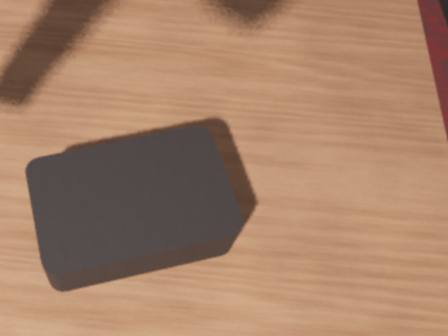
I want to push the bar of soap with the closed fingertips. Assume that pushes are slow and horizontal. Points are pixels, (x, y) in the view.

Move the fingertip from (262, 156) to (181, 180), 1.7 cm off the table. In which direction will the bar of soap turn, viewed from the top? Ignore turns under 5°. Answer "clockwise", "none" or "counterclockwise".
none
